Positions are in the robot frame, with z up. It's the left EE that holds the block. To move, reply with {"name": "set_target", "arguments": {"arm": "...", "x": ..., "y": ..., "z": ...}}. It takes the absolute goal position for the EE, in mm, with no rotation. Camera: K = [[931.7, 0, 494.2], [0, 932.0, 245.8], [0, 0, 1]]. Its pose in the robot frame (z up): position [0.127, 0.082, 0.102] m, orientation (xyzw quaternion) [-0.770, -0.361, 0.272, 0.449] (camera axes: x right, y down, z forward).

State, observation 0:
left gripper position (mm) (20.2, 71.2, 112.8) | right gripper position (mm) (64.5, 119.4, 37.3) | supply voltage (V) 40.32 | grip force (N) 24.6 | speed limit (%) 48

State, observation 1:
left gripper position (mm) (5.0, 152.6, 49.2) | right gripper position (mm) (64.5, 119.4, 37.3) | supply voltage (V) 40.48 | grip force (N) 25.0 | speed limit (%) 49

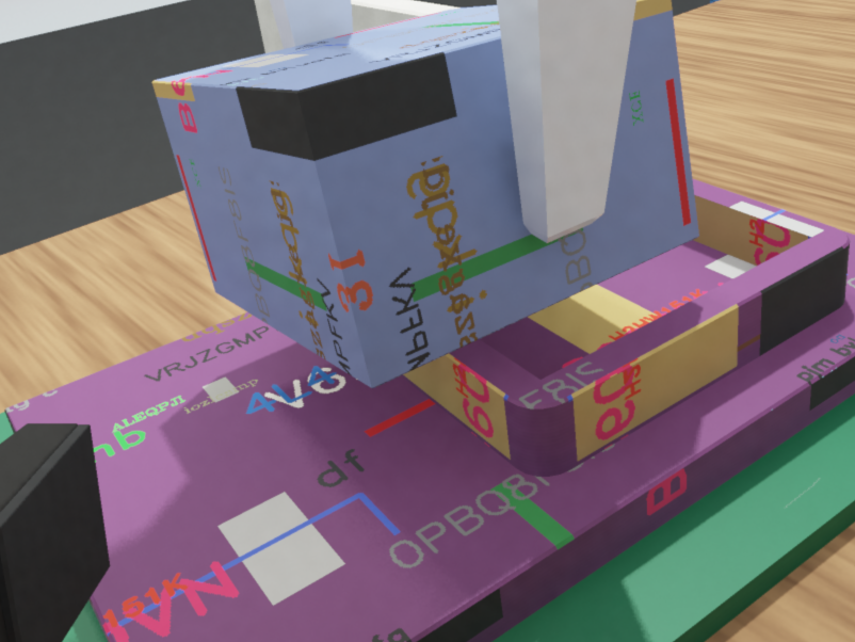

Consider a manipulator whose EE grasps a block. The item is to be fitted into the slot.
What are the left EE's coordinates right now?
(5.0, 152.6, 49.2)

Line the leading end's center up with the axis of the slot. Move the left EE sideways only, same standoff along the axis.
{"name": "set_target", "arguments": {"arm": "left", "x": 4.5, "y": 178.7, "z": 49.2}}

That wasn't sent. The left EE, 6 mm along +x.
{"name": "set_target", "arguments": {"arm": "left", "x": 11.0, "y": 152.6, "z": 49.2}}
